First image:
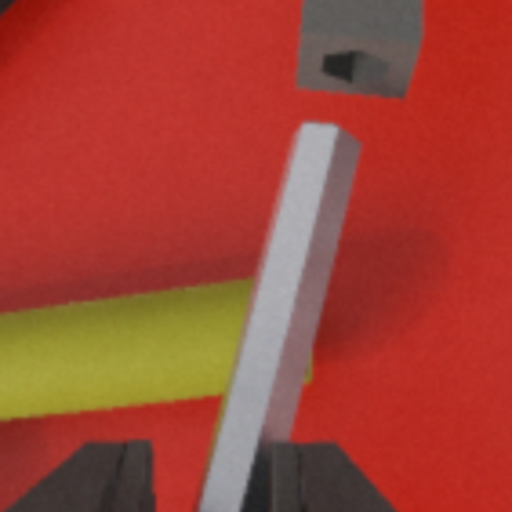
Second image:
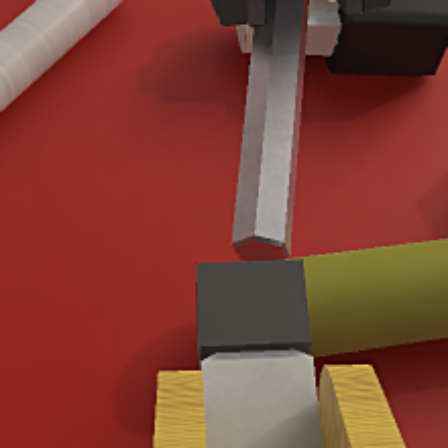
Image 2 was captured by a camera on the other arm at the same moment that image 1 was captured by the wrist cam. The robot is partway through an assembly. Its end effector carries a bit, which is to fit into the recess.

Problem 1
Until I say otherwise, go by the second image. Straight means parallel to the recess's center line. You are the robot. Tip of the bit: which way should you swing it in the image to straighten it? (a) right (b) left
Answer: a
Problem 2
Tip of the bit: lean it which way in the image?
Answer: Right
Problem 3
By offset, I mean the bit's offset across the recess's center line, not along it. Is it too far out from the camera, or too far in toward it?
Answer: Too far out from the camera, 3.0 mm.
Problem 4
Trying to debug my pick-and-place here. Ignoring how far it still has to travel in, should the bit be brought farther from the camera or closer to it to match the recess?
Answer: Closer
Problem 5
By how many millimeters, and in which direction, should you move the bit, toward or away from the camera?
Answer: 3.0 mm toward the camera
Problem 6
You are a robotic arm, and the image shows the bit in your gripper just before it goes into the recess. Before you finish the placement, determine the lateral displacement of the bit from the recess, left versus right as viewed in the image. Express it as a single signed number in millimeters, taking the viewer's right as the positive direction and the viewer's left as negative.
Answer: +1.6 mm
